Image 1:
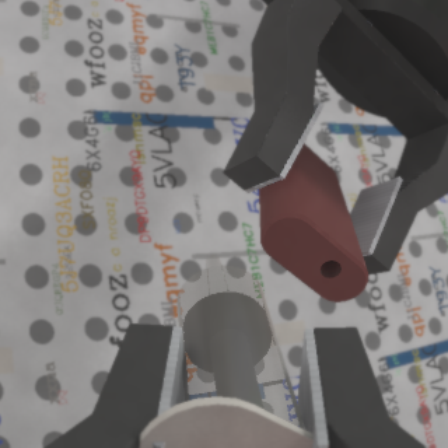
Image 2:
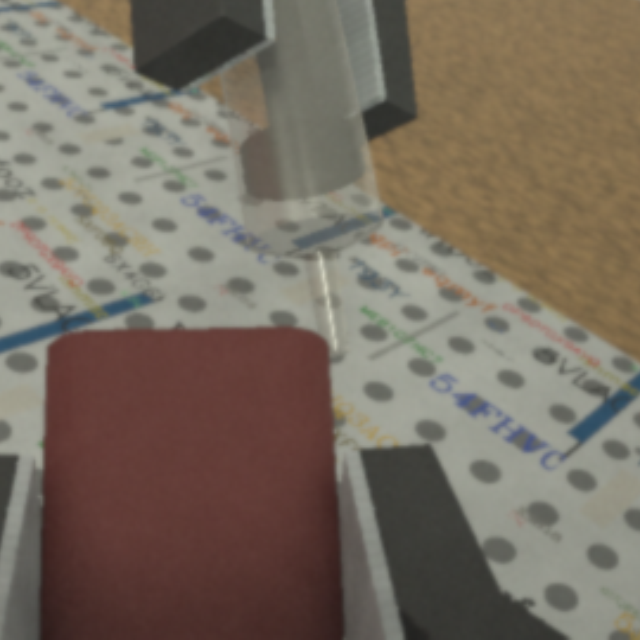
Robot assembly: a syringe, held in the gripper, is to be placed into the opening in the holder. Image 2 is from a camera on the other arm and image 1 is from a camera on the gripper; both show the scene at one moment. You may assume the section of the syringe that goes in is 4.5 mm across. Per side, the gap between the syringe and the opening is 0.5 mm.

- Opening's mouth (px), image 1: (330, 269)
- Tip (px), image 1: (213, 261)
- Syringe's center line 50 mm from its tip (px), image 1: (241, 410)
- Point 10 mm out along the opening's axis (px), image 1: (335, 292)
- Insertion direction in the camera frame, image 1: [0.03, -0.31, 0.95]
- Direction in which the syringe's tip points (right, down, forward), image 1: [-0.12, -0.31, 0.94]
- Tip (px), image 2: (336, 354)
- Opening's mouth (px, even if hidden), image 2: (149, 342)
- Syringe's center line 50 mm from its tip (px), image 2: (277, 28)
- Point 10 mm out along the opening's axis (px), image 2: (149, 263)
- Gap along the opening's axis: 2.5 mm
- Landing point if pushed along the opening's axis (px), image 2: (337, 372)
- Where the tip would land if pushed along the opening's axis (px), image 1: (213, 255)
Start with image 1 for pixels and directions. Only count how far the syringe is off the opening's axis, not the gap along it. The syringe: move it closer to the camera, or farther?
Farther
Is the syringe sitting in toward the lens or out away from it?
in
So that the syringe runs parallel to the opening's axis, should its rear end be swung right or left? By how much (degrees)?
Left, 9 degrees
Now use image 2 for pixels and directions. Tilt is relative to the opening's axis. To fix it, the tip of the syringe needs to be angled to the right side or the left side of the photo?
It needs to be angled to the left side.
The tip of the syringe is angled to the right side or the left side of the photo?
It is angled to the right side.
